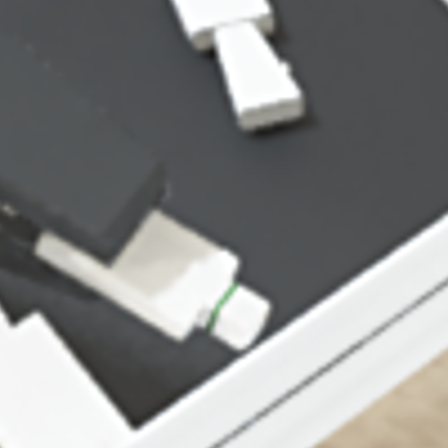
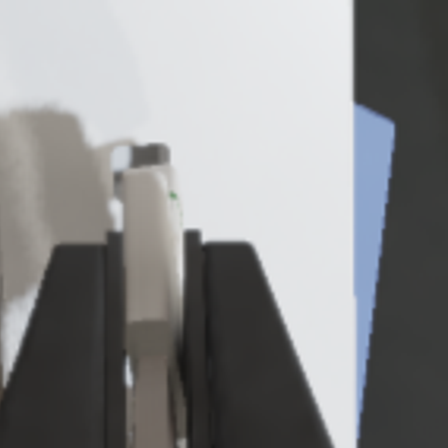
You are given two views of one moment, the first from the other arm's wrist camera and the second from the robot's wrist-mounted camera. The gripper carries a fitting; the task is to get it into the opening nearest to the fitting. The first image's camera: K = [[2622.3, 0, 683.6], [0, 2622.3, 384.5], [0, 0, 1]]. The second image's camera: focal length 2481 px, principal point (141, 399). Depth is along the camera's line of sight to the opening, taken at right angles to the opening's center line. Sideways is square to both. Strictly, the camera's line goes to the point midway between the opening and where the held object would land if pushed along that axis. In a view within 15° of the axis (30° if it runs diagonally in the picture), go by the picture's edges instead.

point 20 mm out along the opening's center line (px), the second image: (195, 261)

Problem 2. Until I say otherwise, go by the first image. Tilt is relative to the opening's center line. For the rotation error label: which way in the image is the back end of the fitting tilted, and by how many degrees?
Left, 20°
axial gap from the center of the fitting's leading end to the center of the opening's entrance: 3.8 mm

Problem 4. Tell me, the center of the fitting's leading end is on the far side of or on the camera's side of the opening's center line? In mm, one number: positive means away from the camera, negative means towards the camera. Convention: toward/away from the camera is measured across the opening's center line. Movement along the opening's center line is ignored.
0.0
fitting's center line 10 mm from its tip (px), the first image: (168, 275)
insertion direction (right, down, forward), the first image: [0.62, 0.78, 0.00]
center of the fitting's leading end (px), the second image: (151, 188)
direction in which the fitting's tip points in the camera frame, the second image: [-0.01, -0.65, 0.76]
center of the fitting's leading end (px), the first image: (256, 328)
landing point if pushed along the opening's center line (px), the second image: (142, 173)
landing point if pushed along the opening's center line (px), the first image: (280, 358)
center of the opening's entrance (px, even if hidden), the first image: (280, 358)
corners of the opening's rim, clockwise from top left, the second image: (111, 147), (169, 141), (171, 198), (114, 203)

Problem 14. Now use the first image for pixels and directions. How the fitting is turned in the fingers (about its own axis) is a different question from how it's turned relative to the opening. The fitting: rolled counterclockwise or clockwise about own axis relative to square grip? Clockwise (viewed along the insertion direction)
counterclockwise
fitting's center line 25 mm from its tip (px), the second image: (157, 415)
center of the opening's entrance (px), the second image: (141, 172)
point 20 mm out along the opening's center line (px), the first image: (153, 198)

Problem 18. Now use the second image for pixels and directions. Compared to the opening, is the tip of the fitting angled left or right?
Right.

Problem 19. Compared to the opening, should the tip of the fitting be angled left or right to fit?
Left.
